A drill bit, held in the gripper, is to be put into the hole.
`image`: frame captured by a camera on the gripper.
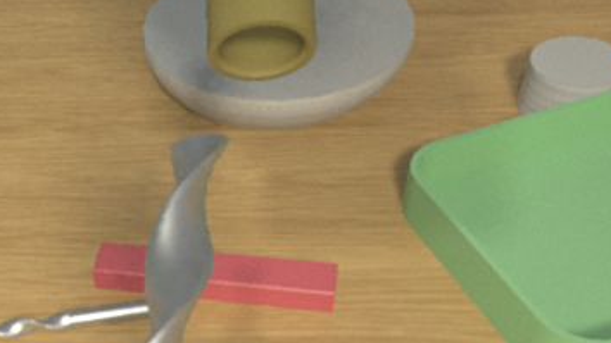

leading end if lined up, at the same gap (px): (263, 114)
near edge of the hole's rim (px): (262, 28)
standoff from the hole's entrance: 13 mm
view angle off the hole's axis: 58°
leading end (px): (199, 144)
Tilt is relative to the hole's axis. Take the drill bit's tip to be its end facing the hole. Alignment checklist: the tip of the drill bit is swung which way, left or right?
right
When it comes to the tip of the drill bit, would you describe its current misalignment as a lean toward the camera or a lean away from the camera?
Away
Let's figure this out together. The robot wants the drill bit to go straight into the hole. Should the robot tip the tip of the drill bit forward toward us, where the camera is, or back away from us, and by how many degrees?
Forward toward us, 12 degrees.
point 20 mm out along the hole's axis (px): (264, 150)
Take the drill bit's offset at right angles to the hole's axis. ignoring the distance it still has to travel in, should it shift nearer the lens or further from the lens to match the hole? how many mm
nearer the lens, 10 mm
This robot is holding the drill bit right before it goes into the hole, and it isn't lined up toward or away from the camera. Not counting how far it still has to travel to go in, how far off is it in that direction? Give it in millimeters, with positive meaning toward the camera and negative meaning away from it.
-10 mm
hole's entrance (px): (261, 52)
